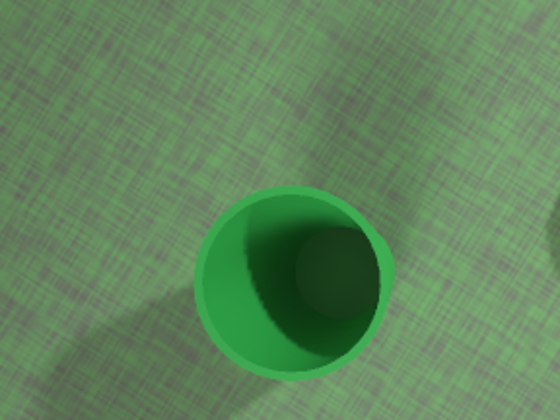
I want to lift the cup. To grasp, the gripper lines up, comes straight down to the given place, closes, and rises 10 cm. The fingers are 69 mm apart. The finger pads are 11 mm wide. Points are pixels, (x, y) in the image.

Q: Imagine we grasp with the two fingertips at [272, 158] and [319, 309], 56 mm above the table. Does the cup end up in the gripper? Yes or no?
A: Yes
